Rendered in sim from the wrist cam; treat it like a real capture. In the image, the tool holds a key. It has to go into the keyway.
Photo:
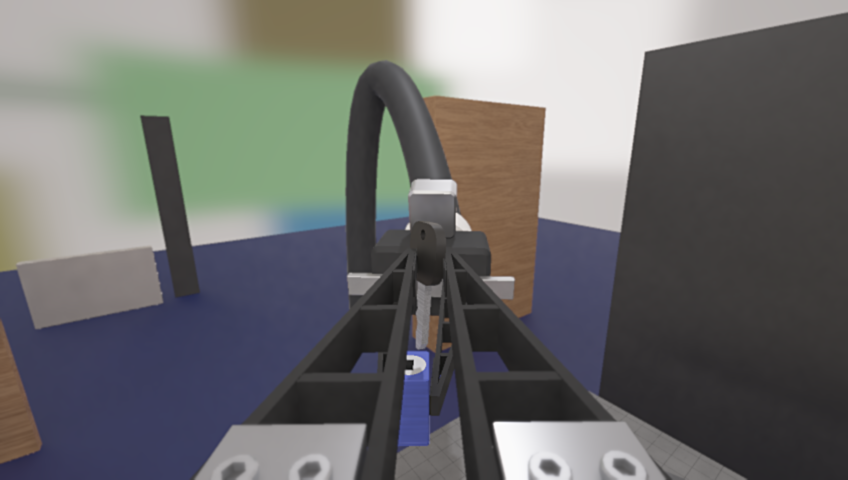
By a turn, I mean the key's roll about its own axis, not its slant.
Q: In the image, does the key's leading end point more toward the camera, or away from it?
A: away
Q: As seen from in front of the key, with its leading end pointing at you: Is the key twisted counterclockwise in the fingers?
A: no
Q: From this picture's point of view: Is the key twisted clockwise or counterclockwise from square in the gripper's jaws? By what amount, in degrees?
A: 26.2° counterclockwise
